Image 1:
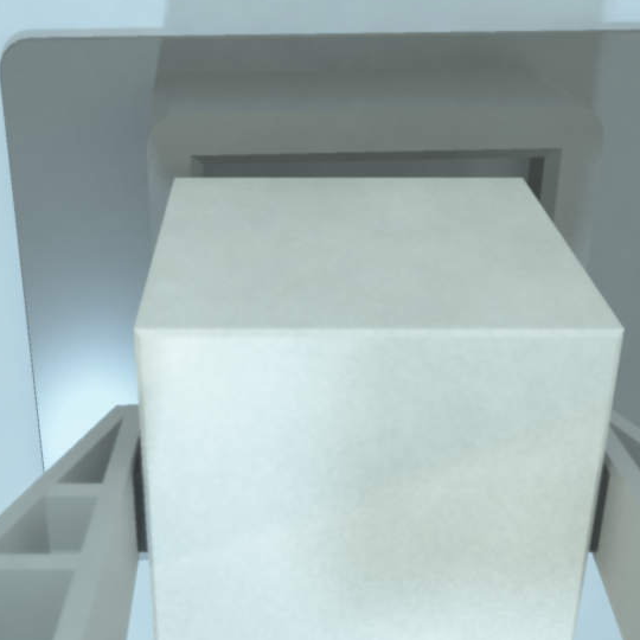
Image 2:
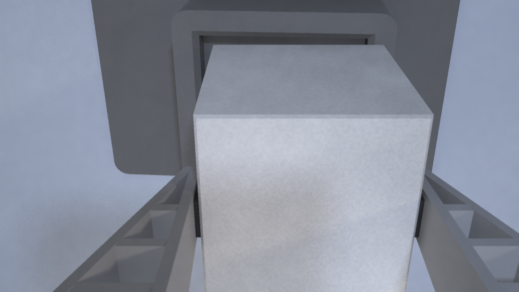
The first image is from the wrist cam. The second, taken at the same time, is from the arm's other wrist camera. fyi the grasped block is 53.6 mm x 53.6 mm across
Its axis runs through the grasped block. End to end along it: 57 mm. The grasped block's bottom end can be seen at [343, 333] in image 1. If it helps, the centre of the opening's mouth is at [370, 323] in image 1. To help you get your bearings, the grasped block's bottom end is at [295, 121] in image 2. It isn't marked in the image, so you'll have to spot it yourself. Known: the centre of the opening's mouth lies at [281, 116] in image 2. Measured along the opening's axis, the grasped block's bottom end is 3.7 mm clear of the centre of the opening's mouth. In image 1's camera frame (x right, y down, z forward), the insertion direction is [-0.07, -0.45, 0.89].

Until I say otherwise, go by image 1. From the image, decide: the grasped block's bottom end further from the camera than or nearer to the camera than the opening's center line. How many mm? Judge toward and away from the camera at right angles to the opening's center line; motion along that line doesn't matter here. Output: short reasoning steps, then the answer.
Image 1: leading end at [343, 333], opening at [370, 323]
Image 2: leading end at [295, 121], opening at [281, 116]
Let g be the gap along the axis, d the offset away from image 1's camera, and s the offset to the right in image 1
s ≈ -4.9 mm
In image 1 it looks 0.0 mm out along the axis: 0.44 g + 0.9 d + 0.03 s = 0.0
In image 2 it looks 1.1 mm out along the axis: 0.4 g - 0.84 d + 0.36 s = 1.1
Solving: g = 3.7 mm, d = -1.6 mm
Answer: nearer, 1.6 mm

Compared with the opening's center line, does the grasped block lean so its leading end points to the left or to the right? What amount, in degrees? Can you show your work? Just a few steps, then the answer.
Leading end at [343, 333]
50 mm back along its center line: [365, 502]
If it were straight, that would be at [394, 500]
The difference has a component of 28.3 px to the left
At about 7.99 px/mm, that's 28.3 / 7.99 = 3.5 mm
Its tail end leans asin(3.5 / 50) = 4° that way, so its leading end points to the right
Answer: right, 4°
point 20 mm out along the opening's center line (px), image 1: [390, 376]
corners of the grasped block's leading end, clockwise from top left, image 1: [179, 180], [516, 180], [487, 466], [191, 466]
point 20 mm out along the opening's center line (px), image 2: [278, 142]
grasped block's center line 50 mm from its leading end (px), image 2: [306, 201]
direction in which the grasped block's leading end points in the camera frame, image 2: [0.00, -0.45, 0.89]
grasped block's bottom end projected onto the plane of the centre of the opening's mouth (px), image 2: [296, 117]
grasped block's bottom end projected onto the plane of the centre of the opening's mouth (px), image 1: [340, 323]
